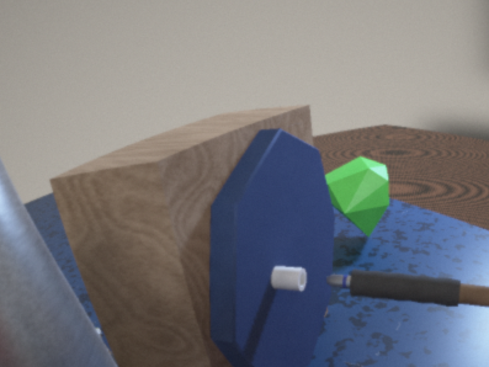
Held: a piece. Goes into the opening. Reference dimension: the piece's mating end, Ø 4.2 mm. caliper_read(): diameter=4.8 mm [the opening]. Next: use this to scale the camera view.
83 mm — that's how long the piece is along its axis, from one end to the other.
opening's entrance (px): [302, 279]
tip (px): [327, 280]
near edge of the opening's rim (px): [299, 279]
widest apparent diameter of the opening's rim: 14 px
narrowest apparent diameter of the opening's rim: 5 px
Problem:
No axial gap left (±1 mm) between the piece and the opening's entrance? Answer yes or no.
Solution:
no
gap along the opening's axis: 9.4 mm
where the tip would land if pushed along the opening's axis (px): [300, 277]
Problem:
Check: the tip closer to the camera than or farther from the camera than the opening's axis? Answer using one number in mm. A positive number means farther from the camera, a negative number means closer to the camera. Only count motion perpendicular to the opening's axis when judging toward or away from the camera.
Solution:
-2.1
